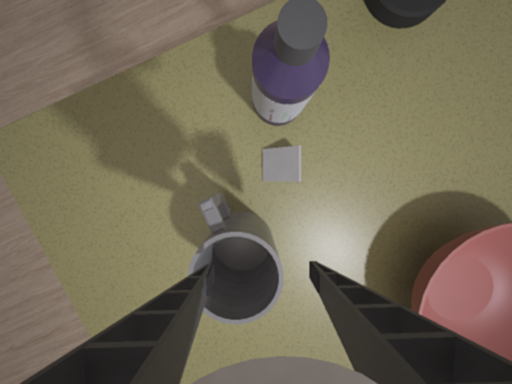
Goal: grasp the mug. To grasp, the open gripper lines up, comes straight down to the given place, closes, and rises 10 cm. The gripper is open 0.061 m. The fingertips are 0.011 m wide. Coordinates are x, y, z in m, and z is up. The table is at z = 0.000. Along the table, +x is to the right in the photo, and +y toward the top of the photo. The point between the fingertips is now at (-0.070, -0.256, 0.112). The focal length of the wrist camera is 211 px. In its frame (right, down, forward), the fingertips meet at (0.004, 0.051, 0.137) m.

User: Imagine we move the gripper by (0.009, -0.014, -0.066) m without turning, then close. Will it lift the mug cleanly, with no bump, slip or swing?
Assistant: Yes.

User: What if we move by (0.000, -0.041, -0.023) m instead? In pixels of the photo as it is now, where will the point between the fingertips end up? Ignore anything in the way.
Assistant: (260, 308)

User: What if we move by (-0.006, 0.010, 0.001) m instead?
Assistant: (251, 256)

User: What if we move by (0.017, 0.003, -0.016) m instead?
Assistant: (284, 255)

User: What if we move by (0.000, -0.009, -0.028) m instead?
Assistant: (260, 265)

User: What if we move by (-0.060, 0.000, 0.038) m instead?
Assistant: (135, 307)

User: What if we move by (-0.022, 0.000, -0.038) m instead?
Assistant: (233, 250)

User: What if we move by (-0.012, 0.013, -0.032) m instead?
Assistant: (245, 236)

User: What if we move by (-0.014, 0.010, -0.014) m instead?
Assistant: (241, 247)
